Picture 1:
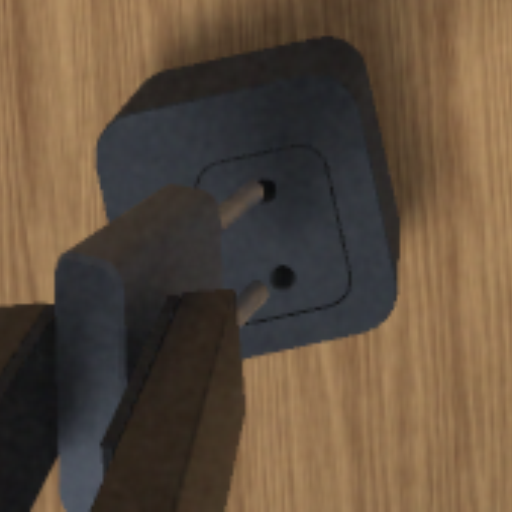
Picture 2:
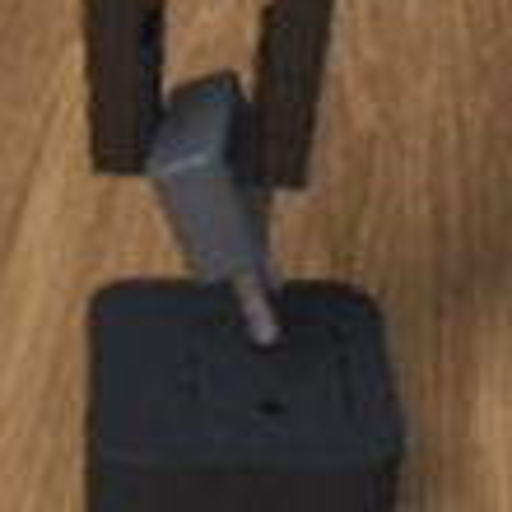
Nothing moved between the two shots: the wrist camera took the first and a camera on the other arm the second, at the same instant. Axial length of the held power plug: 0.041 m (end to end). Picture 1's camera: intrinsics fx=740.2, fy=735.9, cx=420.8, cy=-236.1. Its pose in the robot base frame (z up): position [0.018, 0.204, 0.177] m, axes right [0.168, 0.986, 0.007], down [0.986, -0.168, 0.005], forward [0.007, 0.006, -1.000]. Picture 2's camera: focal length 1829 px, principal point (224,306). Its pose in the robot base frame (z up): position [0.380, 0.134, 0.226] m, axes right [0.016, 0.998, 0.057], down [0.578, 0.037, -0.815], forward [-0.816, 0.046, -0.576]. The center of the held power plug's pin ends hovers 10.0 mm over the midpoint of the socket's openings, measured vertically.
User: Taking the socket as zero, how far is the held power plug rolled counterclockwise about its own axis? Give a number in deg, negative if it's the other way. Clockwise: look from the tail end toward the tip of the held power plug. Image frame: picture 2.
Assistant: -8

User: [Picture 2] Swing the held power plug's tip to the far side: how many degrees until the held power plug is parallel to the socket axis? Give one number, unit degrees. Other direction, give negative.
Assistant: 5

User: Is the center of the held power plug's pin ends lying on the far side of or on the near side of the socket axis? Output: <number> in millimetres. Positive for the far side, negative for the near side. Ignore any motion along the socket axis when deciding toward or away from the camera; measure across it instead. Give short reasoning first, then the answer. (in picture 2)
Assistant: Picture 2: tip at (271,312), socket at (269,374)
Picture 1: tip at (258,239), socket at (273,234)
Let g be the gap along the axis, d the offset away from picture 2's camera, and s the offset to the right in picture 2
s ≈ -0.7 mm
In picture 2 it looks 11.3 mm out along the axis: 0.8 g + 0.6 d = 11.3
In picture 1 it looks 1.5 mm out along the axis: 0.56 g - 0.77 d - 0.3 s = 1.5
Solving: g = 10.0 mm, d = 5.6 mm
=> 5.6

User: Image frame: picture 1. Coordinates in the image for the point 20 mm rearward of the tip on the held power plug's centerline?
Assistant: (187,302)

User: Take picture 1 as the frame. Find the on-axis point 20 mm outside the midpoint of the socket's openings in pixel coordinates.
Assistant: (252,304)

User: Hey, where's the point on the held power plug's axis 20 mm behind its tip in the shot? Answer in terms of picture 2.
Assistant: (234,220)

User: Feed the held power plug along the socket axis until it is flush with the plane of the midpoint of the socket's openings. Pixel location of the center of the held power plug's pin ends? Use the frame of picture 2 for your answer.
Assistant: (267,356)

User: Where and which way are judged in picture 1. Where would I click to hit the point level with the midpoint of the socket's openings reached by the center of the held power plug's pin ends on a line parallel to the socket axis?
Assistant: (268,208)

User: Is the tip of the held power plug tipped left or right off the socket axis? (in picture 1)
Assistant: Right

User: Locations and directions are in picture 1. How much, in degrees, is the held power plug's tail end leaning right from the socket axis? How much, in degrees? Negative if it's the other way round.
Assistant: -24
